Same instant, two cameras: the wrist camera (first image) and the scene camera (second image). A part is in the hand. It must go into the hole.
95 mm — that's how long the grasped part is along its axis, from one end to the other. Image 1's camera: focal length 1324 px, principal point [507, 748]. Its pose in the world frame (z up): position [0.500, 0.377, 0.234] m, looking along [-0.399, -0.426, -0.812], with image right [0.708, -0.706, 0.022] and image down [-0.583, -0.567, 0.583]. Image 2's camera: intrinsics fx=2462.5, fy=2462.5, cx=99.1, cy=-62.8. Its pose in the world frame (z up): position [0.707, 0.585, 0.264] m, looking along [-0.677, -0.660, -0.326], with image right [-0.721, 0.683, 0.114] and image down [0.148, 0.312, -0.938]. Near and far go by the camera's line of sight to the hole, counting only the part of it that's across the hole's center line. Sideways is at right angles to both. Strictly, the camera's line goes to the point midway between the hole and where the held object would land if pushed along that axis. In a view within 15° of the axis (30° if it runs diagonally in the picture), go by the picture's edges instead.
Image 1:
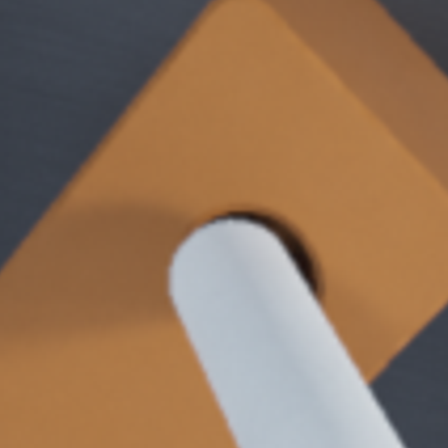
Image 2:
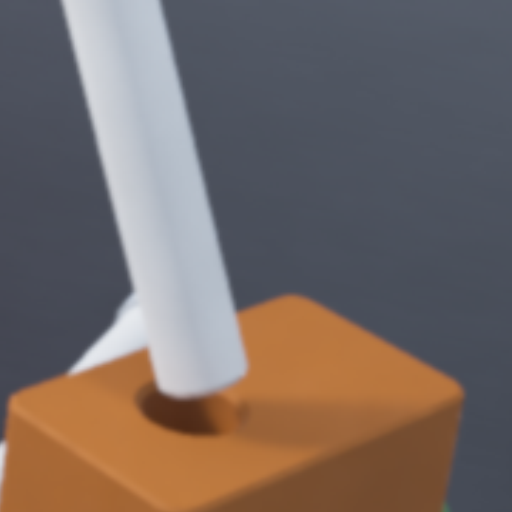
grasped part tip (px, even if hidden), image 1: [229, 276]
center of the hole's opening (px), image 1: [248, 283]
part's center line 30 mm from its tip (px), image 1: [298, 408]
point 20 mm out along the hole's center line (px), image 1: [223, 338]
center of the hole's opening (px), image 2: [192, 405]
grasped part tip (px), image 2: [204, 381]
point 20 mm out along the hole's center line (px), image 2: [208, 292]
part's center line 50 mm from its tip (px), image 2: [129, 74]
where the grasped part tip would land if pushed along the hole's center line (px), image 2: [199, 414]
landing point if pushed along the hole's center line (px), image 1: [236, 262]

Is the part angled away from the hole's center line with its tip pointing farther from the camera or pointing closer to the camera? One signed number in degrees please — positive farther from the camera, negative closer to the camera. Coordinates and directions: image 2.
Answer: -9

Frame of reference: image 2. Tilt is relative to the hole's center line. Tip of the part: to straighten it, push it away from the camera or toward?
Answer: Away

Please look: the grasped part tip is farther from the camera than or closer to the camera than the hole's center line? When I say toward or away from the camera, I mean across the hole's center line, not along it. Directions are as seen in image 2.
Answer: closer

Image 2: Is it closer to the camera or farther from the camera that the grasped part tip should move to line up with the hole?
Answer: farther

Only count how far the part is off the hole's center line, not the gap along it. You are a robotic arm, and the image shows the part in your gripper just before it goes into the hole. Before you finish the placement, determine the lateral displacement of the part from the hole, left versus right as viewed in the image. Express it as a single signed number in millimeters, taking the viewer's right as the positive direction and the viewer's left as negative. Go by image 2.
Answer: +1.3 mm

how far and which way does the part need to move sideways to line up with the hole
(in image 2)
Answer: 1.3 mm left

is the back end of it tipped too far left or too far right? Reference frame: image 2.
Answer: left

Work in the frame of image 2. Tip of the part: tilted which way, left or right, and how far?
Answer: 21° to the right

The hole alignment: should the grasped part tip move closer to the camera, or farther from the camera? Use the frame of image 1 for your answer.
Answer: farther
